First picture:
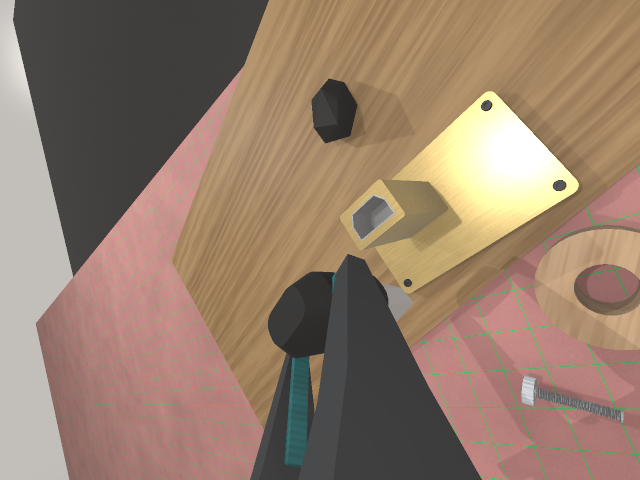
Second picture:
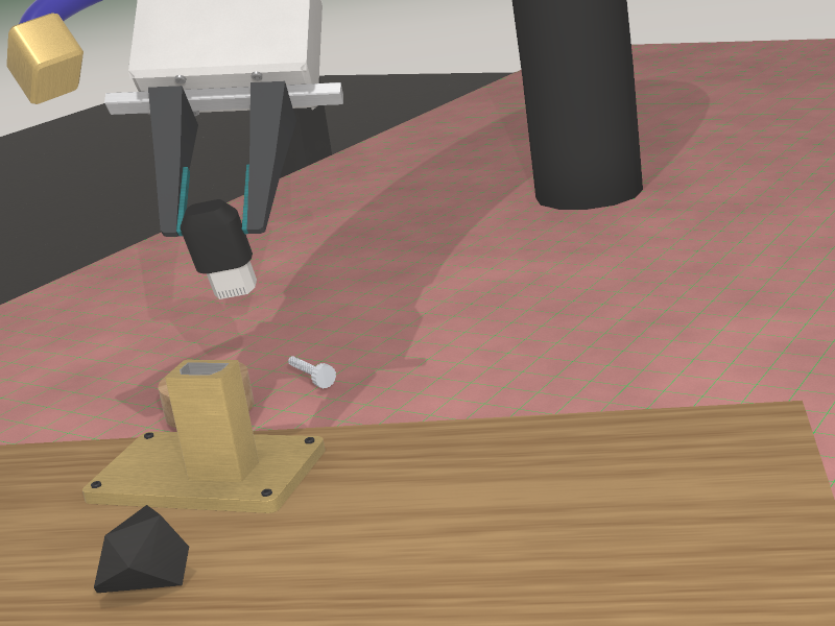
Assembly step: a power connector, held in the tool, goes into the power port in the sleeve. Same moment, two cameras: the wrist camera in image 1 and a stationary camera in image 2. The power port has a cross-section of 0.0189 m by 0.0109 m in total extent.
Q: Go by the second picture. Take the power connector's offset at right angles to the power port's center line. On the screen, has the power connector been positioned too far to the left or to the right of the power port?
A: It has been positioned too far to the right.
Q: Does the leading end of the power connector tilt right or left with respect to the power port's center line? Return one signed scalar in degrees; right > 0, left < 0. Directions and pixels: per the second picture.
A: +8
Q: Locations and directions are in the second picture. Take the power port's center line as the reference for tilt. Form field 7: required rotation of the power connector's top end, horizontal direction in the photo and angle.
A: Right, 8°
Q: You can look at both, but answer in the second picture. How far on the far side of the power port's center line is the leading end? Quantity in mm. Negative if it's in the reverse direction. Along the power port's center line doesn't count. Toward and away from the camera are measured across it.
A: +29
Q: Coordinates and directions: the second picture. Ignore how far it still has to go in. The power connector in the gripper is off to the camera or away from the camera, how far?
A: Away from the camera, 29 mm.
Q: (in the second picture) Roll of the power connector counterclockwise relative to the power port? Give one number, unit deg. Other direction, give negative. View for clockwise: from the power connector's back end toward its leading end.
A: +15
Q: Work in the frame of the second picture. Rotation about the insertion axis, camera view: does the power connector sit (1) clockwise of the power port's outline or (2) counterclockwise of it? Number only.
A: 2
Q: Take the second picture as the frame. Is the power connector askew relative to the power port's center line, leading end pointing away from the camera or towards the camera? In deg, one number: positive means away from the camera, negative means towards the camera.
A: +12
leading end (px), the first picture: (387, 309)
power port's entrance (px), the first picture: (369, 216)
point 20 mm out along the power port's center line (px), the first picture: (341, 219)
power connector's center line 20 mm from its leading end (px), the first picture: (347, 312)
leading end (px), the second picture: (235, 290)
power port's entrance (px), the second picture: (201, 368)
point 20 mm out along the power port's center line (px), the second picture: (192, 324)
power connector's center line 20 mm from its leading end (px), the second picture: (221, 252)
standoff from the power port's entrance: 21 mm
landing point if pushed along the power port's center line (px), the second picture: (244, 335)
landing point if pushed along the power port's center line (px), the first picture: (414, 293)
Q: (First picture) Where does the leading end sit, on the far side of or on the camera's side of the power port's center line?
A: camera's side
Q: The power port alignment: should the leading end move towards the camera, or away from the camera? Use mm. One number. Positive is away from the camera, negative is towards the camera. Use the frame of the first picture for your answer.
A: +8
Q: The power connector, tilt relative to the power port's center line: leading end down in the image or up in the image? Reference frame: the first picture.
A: down
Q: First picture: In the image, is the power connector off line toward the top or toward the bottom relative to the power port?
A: Toward the bottom
